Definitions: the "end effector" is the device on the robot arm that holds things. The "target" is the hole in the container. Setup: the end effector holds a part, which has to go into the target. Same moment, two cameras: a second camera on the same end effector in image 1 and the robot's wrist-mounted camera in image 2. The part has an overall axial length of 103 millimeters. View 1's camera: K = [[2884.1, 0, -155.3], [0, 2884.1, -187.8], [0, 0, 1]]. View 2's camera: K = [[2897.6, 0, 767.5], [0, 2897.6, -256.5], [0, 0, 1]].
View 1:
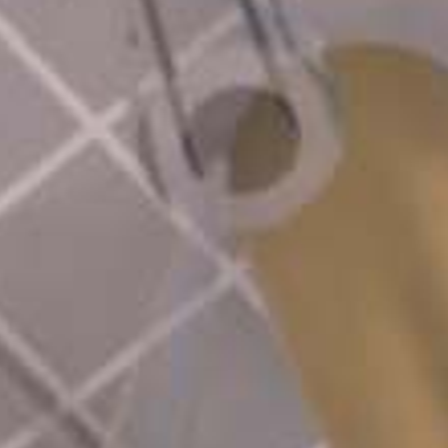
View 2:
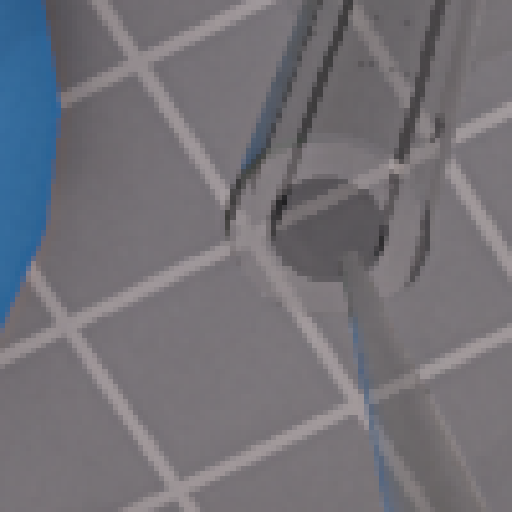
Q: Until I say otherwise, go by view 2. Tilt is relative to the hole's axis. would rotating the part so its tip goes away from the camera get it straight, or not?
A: no

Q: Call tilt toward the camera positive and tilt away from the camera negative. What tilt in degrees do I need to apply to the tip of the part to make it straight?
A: +8°

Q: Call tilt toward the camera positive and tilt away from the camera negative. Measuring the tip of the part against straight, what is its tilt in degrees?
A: -8°

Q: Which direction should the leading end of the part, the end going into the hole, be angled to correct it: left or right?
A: right

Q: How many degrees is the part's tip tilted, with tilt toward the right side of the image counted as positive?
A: -14°

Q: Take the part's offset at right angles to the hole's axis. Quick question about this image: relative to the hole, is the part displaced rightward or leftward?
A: It's displaced rightward.
